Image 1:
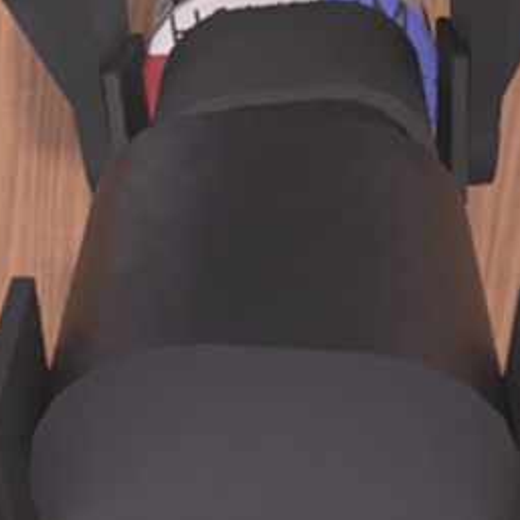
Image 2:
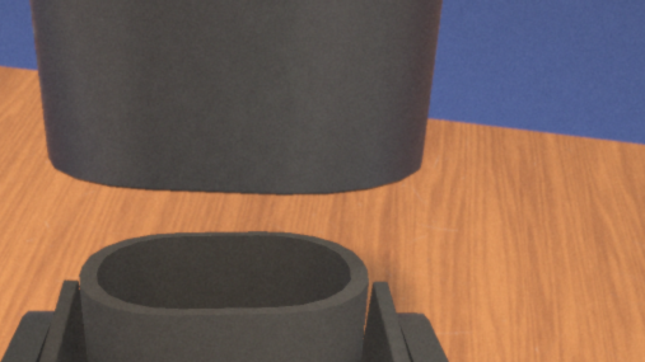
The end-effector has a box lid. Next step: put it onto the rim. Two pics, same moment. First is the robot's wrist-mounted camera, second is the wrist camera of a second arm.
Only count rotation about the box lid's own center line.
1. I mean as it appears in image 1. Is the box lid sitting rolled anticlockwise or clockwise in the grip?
clockwise
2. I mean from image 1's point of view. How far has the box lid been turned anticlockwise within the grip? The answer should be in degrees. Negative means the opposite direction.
-3
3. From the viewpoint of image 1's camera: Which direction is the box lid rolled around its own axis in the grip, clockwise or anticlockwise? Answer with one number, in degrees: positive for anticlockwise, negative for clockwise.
-3
